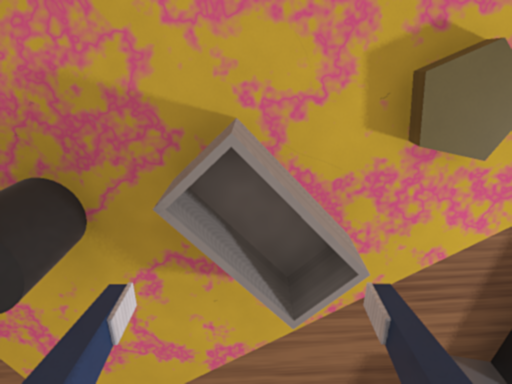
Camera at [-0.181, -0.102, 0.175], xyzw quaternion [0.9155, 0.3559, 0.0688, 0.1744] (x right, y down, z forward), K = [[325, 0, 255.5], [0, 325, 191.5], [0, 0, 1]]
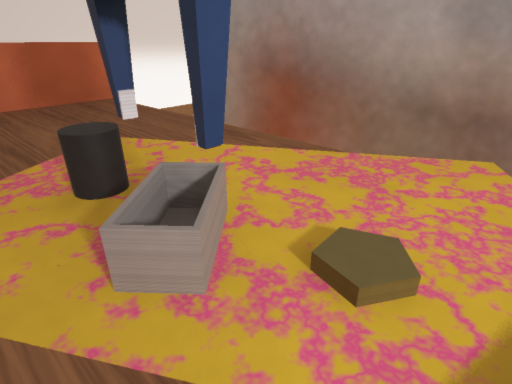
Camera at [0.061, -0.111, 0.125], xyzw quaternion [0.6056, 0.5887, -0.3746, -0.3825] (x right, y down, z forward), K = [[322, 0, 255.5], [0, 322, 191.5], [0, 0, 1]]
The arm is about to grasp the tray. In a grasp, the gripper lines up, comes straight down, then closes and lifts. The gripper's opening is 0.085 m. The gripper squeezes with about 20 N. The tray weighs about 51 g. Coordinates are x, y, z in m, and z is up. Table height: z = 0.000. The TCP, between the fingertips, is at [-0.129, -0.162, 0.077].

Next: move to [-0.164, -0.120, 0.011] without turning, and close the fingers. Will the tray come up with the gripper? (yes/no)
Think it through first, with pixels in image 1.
Open fingertips: [172, 116] and [342, 116]
Their height above the table: 0.011 m
Way in: clear.
The fingers overlap it by 0.030 m from their tips.
They only catch its edge, so the first finger pushes it aside.
Answer: no
